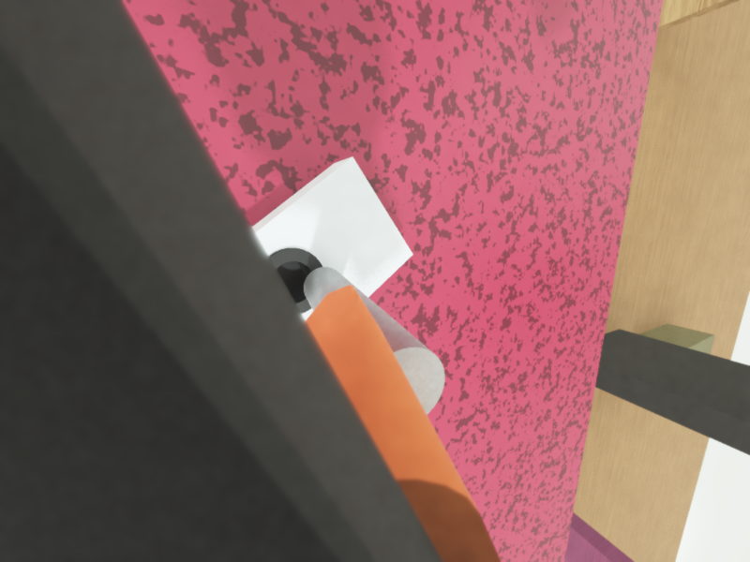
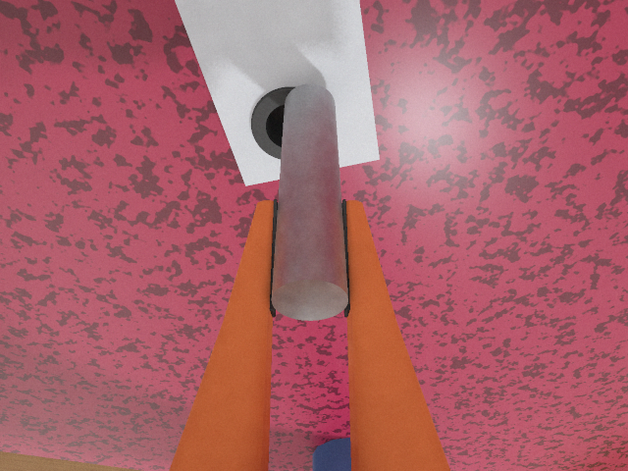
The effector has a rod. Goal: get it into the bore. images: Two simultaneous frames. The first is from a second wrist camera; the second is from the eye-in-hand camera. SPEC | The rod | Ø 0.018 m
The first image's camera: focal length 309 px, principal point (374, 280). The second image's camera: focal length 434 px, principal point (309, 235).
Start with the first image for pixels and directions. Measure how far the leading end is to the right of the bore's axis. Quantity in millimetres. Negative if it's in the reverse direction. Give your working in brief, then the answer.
Leading end at (324, 287), bore at (293, 282)
Gap along the axis ≈ 4.7 mm
Pushed straight in, it lands at (321, 284)
Its miss has a component of 27.7 px to the right
Scale that way ≈ 2.25 px/mm
Offset = 27.7 / 2.25 = 12.3 mm
Answer: 12.3
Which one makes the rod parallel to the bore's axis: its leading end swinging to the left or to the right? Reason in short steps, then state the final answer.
Leading end at (324, 287)
10 mm back along its center line: (329, 293)
If it were straight, that would be at (332, 292)
The difference has a component of 3.3 px to the left
At about 2.34 px/mm, that's 3.3 / 2.34 = 1.4 mm
Its back end leans asin(1.4 / 10) = 8° that way, so its leading end points to the right
Answer: Left
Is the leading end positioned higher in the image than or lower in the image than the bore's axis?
Lower
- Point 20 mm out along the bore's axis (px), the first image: (306, 293)
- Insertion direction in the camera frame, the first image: [-0.48, -0.19, 0.86]
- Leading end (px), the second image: (309, 106)
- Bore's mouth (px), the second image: (290, 127)
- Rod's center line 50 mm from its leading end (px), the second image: (309, 208)
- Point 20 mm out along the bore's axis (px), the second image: (290, 154)
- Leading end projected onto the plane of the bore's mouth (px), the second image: (309, 101)
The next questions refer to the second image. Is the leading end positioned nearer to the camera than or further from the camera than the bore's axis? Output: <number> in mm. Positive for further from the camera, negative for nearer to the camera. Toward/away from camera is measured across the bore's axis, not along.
-10.2
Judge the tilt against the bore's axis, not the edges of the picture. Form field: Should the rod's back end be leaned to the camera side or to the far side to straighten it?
The back end should be leaned 8° to the camera side.
